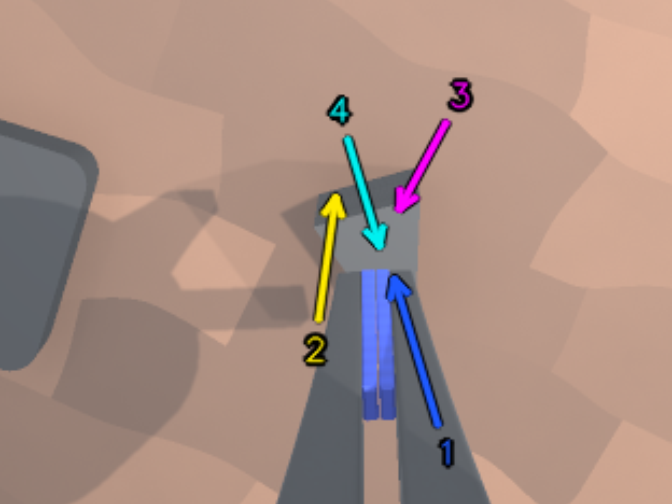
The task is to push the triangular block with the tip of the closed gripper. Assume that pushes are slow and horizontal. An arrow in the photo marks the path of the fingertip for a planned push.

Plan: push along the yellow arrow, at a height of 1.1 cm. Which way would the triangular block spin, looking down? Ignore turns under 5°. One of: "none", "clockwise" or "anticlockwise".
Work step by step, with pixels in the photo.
The push goes from (318, 319) to (335, 197).
In the photo, it goes mostly up.
The center of mass is at (381, 246).
The push's line passes left of the center of mass.
Pushing up, left of the center of mass, turns it clockwise.
Answer: clockwise
